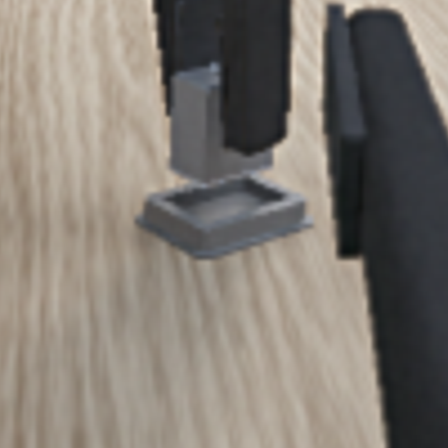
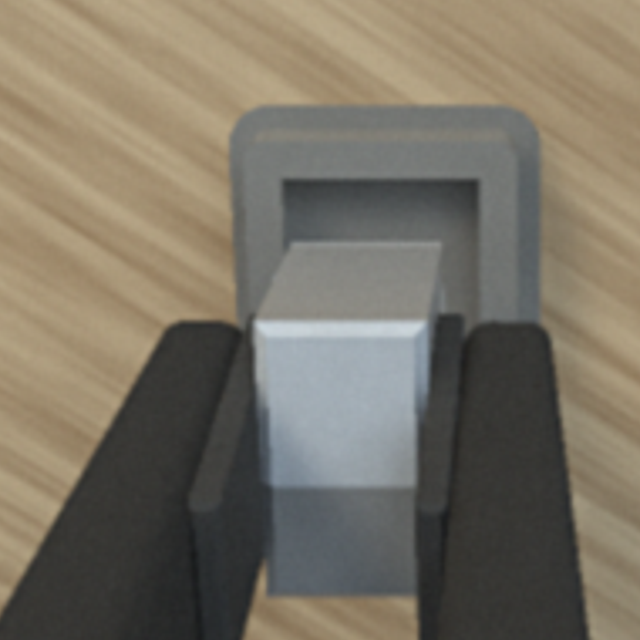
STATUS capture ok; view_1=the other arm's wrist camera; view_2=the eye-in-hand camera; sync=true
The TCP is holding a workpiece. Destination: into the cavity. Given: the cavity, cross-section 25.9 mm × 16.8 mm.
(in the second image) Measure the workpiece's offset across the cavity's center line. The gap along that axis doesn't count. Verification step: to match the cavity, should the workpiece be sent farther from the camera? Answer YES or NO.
NO
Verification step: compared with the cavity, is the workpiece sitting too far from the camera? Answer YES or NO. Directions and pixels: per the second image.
YES
